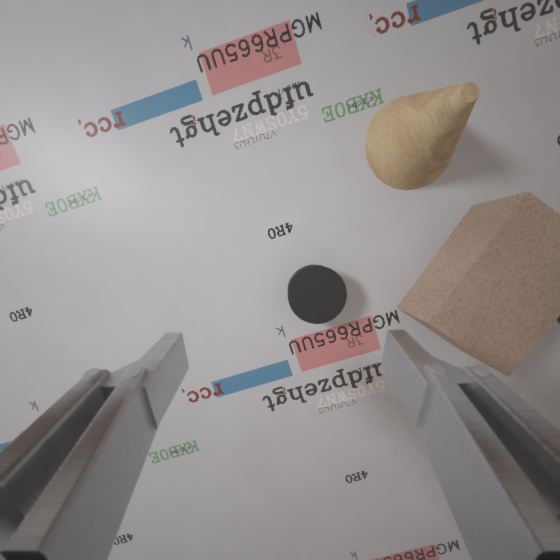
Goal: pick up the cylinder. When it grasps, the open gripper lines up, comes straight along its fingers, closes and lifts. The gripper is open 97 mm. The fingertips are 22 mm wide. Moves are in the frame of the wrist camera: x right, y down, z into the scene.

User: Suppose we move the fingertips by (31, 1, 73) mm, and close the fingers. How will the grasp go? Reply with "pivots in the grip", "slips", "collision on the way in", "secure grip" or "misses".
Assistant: misses

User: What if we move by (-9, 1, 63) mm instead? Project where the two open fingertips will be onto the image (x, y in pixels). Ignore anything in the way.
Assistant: (208, 327) and (335, 325)

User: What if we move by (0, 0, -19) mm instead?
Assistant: (167, 364) and (404, 362)

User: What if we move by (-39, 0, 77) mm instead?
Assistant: (177, 322) and (294, 320)

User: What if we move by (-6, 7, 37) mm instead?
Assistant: (199, 344) and (348, 342)
